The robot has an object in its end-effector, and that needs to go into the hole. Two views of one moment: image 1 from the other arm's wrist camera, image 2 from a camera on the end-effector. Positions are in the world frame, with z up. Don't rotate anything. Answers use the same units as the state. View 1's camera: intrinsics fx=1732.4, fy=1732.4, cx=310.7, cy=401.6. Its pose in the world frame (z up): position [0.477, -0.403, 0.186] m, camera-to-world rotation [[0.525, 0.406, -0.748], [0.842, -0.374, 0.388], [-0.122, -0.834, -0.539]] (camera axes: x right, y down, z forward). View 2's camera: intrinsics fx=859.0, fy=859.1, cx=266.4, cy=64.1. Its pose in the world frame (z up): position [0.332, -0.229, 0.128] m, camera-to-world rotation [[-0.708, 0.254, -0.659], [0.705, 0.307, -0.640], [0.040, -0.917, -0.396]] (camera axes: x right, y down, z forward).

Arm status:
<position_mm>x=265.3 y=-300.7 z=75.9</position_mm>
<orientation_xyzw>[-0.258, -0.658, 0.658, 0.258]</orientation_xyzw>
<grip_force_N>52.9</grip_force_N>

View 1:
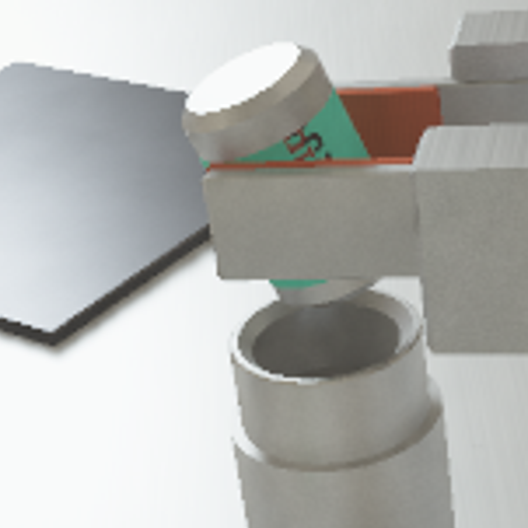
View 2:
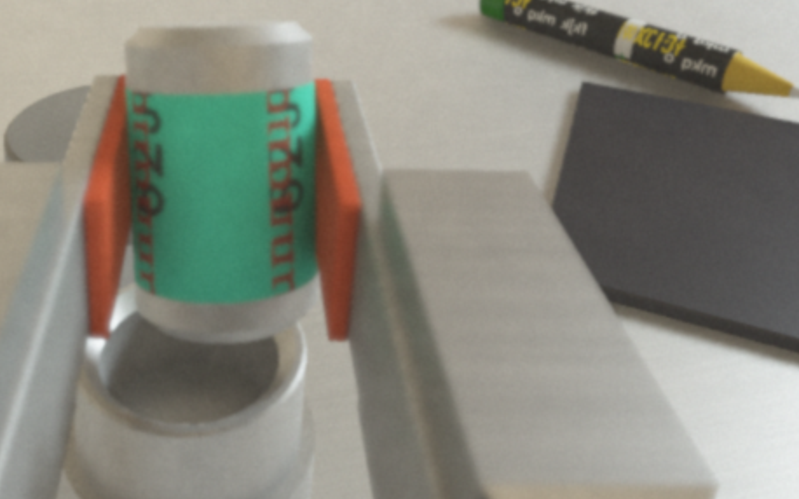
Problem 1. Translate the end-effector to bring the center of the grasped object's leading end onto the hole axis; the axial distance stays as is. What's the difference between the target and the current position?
x=1.2 y=-5.7 z=0.0
